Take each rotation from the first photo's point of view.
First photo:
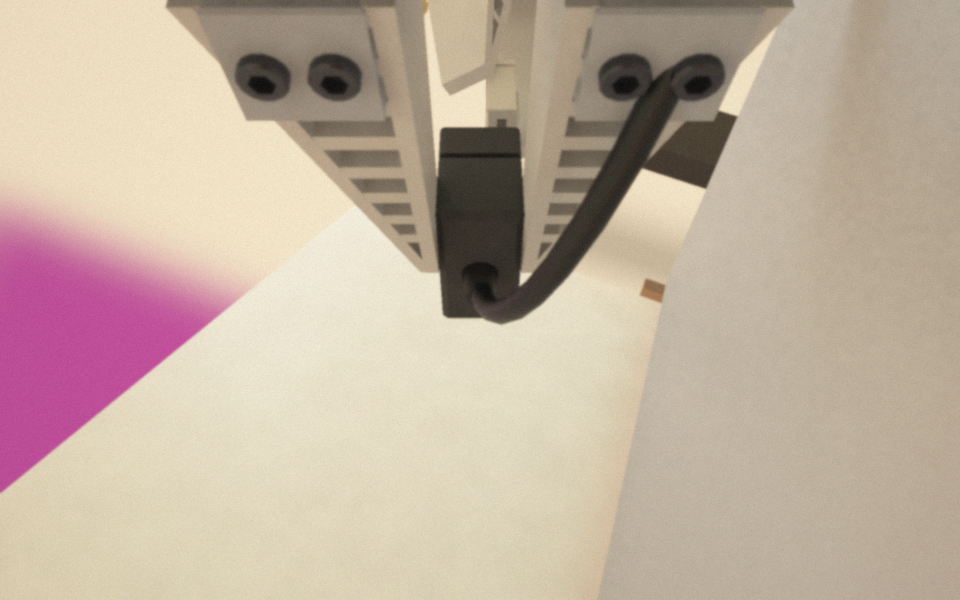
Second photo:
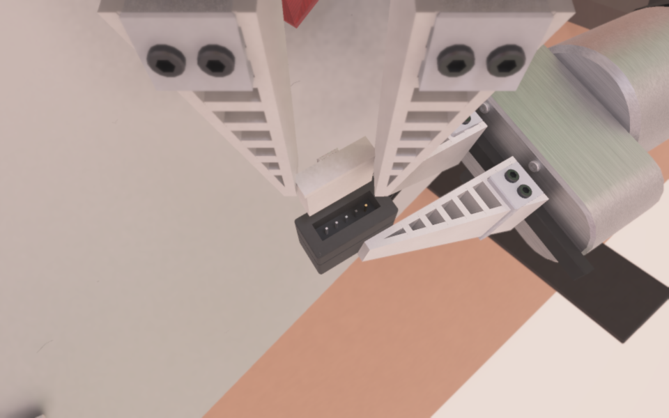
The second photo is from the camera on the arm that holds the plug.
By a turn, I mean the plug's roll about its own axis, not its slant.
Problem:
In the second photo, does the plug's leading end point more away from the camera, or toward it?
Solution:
Away
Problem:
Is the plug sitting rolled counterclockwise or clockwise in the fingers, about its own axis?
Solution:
Clockwise
